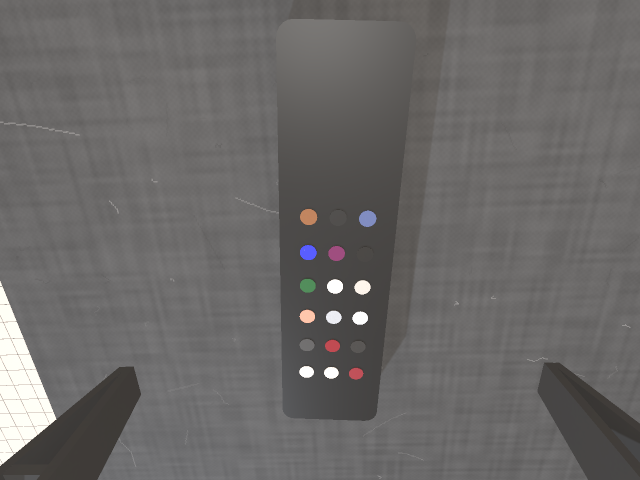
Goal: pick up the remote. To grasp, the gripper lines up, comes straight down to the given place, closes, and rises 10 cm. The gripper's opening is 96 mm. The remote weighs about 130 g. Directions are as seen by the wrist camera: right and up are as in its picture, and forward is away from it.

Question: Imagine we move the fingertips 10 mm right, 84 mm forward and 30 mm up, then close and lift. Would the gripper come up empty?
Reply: No

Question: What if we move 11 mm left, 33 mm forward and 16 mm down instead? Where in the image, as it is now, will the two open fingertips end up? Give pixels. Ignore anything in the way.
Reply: (149, 395) and (446, 392)

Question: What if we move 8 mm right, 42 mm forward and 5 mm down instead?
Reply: (216, 352) and (497, 349)

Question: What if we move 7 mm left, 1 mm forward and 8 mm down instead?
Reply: (109, 412) and (506, 410)

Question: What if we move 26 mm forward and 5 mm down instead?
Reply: (176, 365) and (492, 362)

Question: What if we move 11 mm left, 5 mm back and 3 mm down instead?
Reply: (81, 401) and (503, 398)

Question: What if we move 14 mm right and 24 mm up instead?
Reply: (196, 282) and (601, 276)

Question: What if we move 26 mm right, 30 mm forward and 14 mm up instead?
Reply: (263, 302) and (571, 297)

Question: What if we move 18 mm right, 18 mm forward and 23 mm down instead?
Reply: (230, 438) and (569, 437)
